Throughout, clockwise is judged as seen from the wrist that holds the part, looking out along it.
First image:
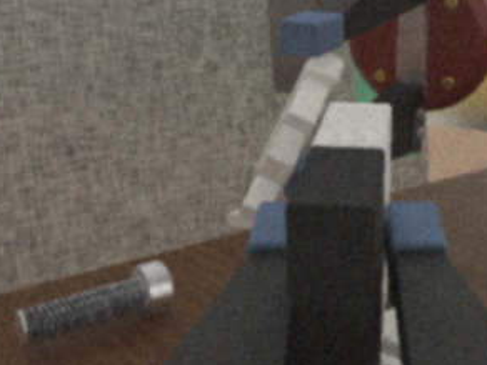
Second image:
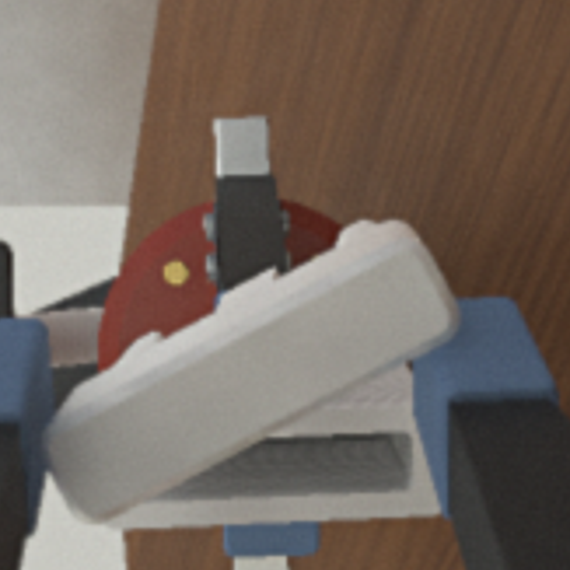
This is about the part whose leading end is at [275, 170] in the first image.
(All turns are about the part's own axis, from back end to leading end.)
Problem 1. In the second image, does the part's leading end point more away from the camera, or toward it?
Away
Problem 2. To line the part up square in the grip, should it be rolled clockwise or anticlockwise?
Clockwise
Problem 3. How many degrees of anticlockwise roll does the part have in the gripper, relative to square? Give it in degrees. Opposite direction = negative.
26
